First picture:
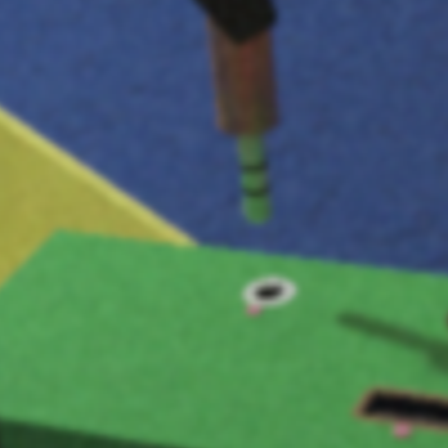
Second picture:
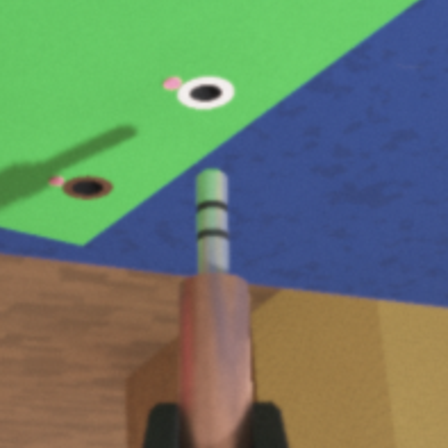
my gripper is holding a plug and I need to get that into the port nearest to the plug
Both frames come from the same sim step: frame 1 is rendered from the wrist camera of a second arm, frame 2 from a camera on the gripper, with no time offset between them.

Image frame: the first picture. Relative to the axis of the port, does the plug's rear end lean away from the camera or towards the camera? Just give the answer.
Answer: towards
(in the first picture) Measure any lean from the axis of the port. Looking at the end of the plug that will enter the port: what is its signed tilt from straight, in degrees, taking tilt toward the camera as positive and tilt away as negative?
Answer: -3°
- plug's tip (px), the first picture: (259, 218)
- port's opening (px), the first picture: (269, 292)
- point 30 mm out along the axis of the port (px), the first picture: (241, 83)
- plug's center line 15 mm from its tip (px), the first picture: (248, 115)
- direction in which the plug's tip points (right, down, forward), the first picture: [0.08, 0.86, 0.50]
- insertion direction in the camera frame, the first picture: [0.11, 0.88, 0.46]
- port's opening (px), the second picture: (205, 92)
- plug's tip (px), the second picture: (211, 174)
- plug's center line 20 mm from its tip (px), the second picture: (213, 337)
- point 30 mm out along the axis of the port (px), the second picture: (223, 327)
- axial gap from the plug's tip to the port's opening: 11.0 mm
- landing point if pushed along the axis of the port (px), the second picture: (205, 93)
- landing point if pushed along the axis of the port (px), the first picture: (269, 292)
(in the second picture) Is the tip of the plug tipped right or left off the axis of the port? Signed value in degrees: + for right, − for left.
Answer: 3
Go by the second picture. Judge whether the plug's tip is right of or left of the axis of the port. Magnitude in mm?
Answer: 0.0 mm
